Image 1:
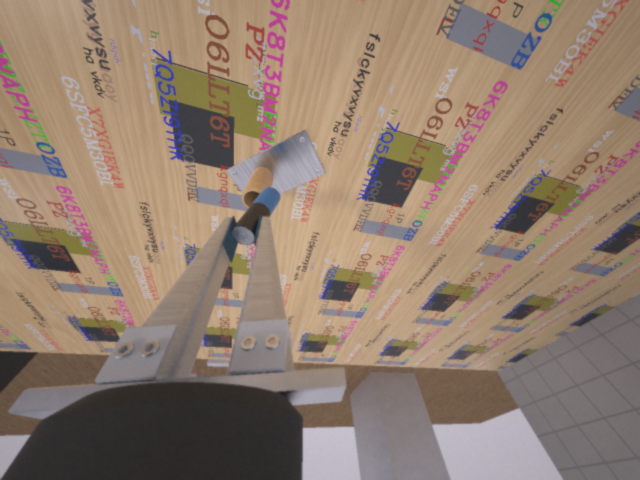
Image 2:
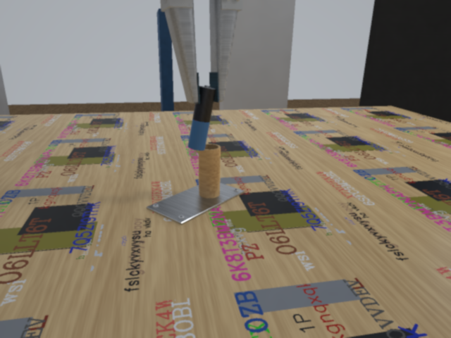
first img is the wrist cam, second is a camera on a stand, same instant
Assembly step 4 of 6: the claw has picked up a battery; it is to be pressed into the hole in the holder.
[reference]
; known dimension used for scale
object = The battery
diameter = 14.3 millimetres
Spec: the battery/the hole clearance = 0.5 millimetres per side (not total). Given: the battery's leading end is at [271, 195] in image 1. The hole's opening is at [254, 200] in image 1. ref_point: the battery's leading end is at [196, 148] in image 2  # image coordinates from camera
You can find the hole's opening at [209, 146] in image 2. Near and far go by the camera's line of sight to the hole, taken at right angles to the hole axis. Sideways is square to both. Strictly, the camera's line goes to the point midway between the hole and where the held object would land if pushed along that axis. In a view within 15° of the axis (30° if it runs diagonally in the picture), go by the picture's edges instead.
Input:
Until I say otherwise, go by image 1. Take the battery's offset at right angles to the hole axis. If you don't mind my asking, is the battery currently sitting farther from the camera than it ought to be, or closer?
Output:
closer
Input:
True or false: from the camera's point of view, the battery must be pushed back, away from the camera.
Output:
True
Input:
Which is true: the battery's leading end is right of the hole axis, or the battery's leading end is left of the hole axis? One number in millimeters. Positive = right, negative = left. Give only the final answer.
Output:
11
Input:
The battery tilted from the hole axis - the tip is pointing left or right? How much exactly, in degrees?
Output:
right, 10°
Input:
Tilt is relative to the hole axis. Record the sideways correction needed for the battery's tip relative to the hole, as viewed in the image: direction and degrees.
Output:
Left, 10°
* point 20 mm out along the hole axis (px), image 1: [248, 214]
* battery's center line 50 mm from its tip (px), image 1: [243, 235]
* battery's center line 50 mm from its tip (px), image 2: [207, 87]
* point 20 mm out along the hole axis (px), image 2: [209, 123]
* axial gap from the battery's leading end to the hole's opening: 1 mm
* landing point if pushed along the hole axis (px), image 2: [196, 150]
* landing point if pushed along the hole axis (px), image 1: [271, 194]
